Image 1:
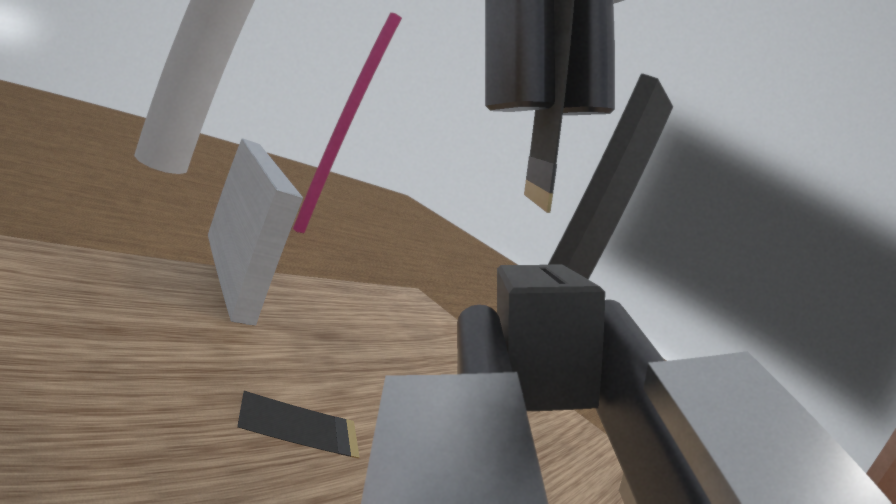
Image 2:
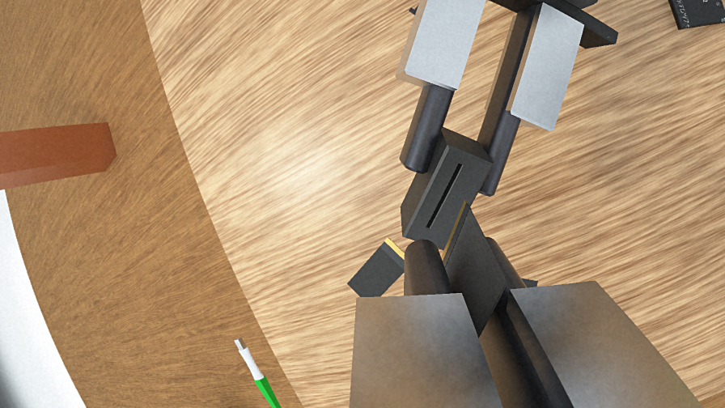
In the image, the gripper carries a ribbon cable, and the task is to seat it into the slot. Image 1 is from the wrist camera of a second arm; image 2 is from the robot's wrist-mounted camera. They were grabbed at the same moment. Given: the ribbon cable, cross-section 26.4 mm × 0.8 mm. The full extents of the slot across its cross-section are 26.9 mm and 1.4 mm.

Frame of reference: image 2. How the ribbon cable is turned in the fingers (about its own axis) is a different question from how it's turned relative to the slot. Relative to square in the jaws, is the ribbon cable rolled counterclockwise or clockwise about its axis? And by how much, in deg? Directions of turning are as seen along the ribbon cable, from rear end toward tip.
clockwise, 19.3°
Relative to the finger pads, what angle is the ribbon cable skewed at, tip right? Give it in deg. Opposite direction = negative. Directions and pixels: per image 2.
5.2
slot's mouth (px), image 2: (443, 197)
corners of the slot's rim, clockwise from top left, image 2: (459, 163), (462, 165), (429, 228), (426, 227)
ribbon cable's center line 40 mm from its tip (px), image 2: (467, 299)
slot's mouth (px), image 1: (552, 274)
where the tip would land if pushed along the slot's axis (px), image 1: (535, 271)
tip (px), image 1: (535, 202)
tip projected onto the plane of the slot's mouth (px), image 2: (444, 213)
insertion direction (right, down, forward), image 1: [0.01, 1.00, 0.08]
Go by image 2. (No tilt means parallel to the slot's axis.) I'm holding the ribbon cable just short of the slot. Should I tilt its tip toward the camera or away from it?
Toward the camera.
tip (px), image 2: (450, 236)
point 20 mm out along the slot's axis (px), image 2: (452, 227)
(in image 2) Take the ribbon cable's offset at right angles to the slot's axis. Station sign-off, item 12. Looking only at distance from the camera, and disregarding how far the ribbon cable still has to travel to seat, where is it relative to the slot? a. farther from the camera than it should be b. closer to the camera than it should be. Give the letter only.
a
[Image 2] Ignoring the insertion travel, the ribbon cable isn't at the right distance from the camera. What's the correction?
Bring it closer to the camera.
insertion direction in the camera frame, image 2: [0.05, -0.47, 0.88]
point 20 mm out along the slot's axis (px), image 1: (552, 183)
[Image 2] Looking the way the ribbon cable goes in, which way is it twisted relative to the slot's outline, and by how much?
Counterclockwise, 4.3°
